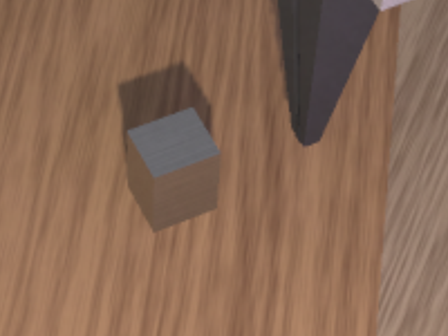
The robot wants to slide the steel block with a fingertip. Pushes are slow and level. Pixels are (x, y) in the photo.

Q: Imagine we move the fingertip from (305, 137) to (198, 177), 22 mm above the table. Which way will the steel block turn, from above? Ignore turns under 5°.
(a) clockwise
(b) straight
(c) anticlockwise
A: a

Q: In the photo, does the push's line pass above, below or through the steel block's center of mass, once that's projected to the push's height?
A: Below it

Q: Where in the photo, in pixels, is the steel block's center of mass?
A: (173, 170)

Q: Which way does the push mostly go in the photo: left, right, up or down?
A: left
